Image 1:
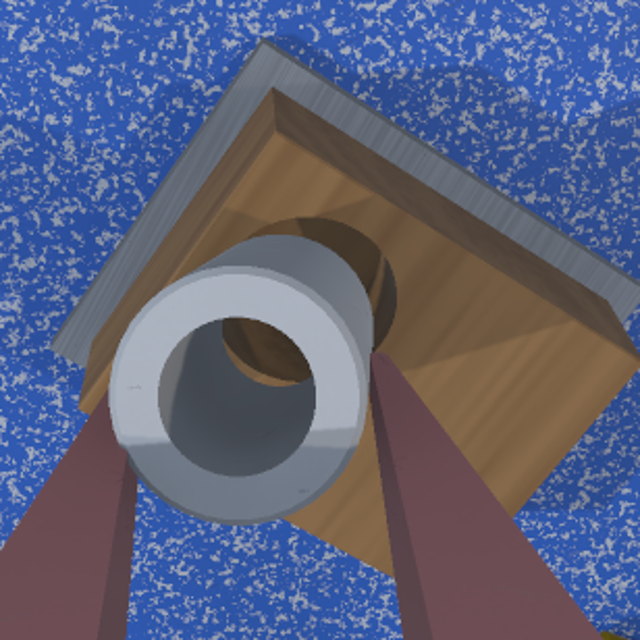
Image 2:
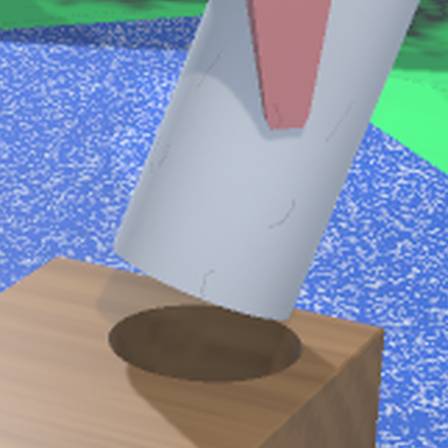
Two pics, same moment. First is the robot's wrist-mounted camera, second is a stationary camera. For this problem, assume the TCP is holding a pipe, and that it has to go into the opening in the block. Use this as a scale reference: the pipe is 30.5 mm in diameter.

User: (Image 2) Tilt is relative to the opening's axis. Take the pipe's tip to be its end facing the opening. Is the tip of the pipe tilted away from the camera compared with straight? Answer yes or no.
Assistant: no

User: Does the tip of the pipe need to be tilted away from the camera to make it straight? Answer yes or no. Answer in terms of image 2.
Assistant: yes

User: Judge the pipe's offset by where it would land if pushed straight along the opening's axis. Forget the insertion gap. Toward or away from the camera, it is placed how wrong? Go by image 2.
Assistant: Too far away from the camera

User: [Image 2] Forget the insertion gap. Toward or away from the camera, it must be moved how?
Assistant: Toward the camera

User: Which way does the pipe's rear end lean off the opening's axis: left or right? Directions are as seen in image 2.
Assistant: right

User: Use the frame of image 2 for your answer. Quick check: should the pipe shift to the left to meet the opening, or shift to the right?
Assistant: It should shift to the right.

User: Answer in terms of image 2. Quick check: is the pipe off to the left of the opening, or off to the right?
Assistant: It's off to the left.
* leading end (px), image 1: x=279, y=328
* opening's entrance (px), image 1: x=305, y=301
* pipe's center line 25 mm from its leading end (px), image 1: x=263, y=353
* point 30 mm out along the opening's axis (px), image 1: x=316, y=395
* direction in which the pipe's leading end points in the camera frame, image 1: [0.04, 0.01, 1.00]
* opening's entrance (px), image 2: x=205, y=342
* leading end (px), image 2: x=201, y=279
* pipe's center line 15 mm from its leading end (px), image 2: x=235, y=193
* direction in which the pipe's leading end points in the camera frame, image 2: [-0.36, 0.92, 0.17]
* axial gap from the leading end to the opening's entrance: 8.8 mm
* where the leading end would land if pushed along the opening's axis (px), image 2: x=198, y=330
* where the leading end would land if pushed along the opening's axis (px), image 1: x=277, y=303

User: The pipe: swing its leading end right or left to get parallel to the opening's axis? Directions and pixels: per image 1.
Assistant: left
